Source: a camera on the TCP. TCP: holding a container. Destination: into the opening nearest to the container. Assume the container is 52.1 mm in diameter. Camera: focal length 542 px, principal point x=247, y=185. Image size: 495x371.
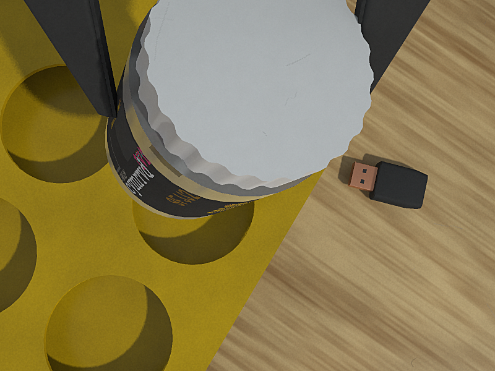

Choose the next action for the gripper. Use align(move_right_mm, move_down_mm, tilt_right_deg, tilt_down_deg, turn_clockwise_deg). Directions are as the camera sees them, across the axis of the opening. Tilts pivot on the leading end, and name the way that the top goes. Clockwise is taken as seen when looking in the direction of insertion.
align(1.6, 15.3, -15, 2, 0)
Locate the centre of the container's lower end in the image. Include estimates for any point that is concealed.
x=183, y=143
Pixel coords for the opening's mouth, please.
x=193, y=203
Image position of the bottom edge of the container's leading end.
x=183, y=213
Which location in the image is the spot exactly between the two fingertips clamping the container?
x=228, y=112
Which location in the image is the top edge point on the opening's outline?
x=194, y=143
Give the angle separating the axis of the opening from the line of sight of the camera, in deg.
5°
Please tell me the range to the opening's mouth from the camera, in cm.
24.2 cm
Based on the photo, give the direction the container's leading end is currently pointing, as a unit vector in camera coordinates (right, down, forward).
[-0.33, 0.14, 0.94]
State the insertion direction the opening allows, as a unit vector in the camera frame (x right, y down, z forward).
[-0.06, 0.12, 0.99]
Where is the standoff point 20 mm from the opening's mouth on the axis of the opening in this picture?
x=192, y=198
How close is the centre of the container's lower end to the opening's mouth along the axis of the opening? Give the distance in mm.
Can't tell exactly when looking along the axis: probably 39 to 64 mm. A side view would help.
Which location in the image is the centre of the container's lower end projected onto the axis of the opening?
x=187, y=188
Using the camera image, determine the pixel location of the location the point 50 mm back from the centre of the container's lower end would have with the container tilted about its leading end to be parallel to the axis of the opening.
x=172, y=103
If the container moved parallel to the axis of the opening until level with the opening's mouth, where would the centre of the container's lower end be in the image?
x=190, y=169
